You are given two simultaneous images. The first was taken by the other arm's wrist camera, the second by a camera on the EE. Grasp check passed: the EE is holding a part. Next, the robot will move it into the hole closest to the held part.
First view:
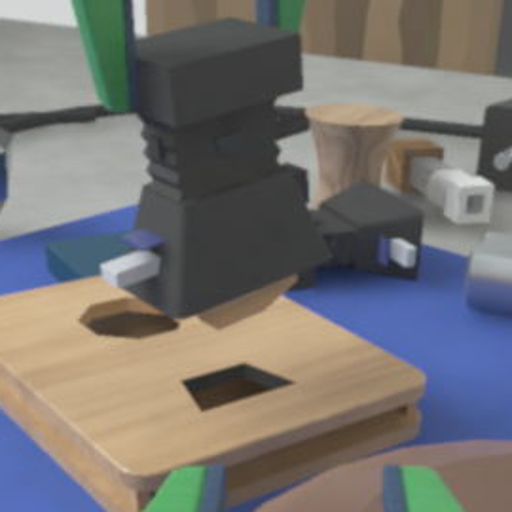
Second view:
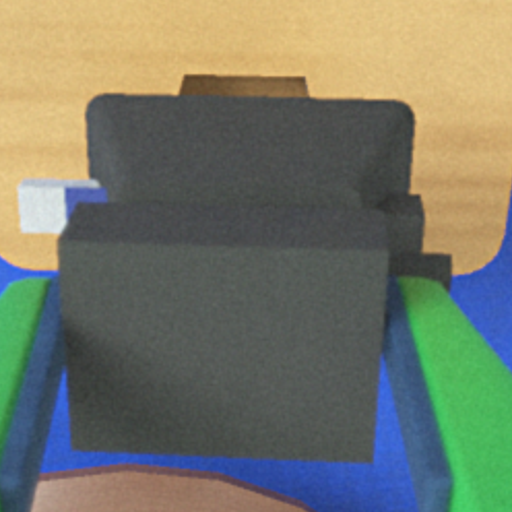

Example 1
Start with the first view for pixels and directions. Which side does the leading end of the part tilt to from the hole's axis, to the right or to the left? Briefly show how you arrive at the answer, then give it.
Leading end at [231, 314]
50 mm back along its center line: [203, 61]
If it were straight, that would be at [232, 56]
The difference has a component of 28.5 px to the left
At about 5.58 px/mm, that's 28.5 / 5.58 = 5.1 mm
Its rear end leans asin(5.1 / 50) = 6° that way, so its leading end points to the right
So: Right
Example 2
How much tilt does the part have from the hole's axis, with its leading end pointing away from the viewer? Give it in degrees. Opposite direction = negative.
4
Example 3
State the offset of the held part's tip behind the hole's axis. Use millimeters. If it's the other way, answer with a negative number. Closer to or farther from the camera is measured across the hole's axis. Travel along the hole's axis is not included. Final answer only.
0.1
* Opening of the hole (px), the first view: [231, 384]
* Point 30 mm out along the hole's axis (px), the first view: [231, 250]
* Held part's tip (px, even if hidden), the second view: [252, 162]
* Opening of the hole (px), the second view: [242, 126]
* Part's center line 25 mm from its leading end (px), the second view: [240, 235]
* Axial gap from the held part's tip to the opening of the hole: 16.2 mm
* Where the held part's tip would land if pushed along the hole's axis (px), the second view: [243, 126]
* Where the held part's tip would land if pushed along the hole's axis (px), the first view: [231, 383]
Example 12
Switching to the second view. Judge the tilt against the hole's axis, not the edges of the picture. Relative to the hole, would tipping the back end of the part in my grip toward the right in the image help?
Yes
